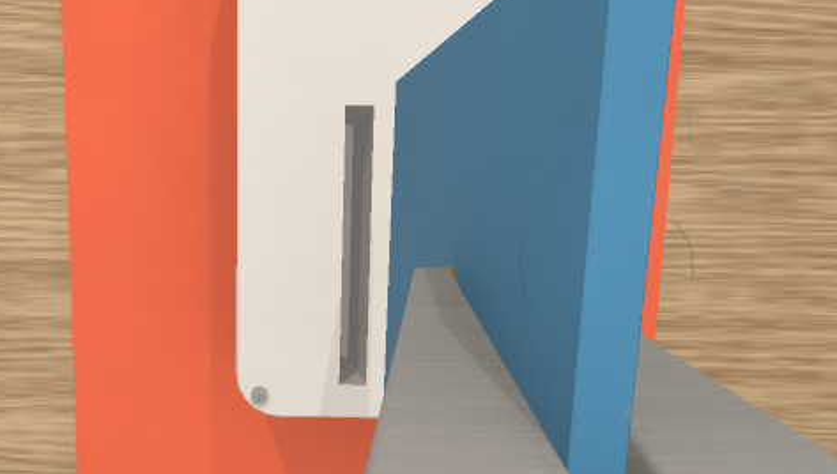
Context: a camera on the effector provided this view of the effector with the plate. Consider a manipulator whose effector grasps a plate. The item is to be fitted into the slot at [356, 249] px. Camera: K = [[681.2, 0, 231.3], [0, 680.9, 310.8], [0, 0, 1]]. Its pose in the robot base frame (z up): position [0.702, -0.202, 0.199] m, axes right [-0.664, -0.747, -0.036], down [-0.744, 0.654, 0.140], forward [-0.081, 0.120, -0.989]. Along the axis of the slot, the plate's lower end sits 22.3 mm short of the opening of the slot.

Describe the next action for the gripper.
Tilt the plate's rear end 2° toward the top of the picture, pivoting on its leading end. Move the plate 5.6 mm to the left and 1.5 mm toward the bottom of the picture. Then guide it straight in.
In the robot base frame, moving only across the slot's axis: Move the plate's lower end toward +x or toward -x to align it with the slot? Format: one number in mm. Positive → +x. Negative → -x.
2.6
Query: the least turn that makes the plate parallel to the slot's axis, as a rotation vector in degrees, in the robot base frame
[2, 1, 0]
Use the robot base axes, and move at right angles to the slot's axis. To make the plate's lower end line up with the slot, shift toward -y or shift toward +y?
+y
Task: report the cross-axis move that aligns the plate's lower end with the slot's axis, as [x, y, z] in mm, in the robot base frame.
[2.6, 5.2, 0.0]
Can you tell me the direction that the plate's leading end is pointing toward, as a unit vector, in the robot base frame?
[0.02, -0.03, -1.00]
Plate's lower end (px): (401, 247)
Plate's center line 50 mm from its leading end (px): (478, 279)
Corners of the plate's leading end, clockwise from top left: (395, 81), (420, 81), (405, 399), (383, 399)
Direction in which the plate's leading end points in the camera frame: [0.05, -0.17, 0.98]
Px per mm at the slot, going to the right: 4.4
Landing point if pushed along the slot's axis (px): (380, 242)
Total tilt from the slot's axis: 2°
